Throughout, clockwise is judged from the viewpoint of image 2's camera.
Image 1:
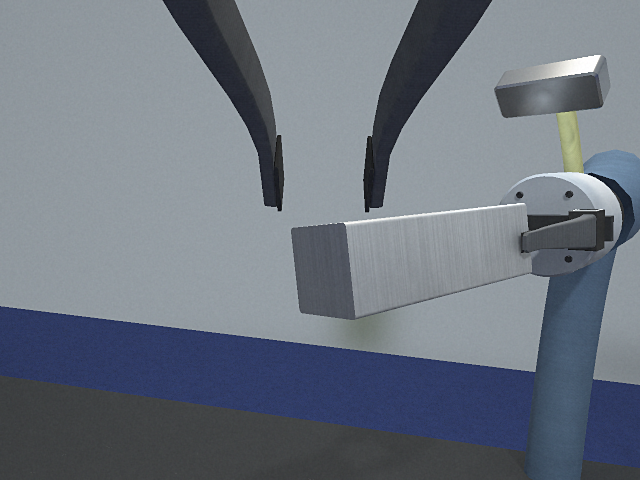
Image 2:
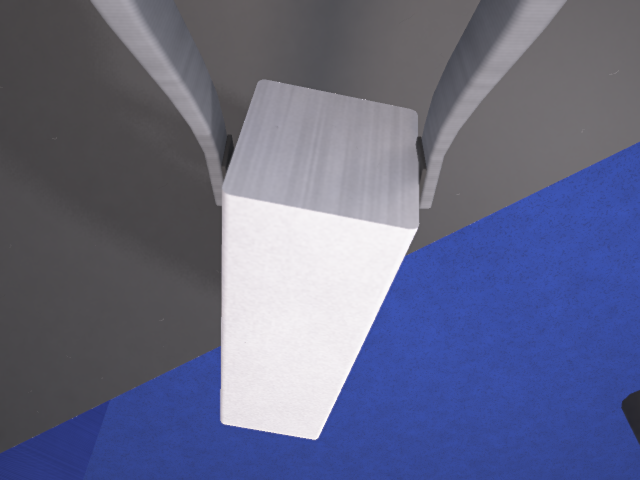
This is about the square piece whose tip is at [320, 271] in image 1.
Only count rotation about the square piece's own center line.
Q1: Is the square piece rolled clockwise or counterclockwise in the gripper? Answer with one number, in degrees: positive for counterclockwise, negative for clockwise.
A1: -6

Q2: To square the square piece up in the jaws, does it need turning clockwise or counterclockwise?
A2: counterclockwise
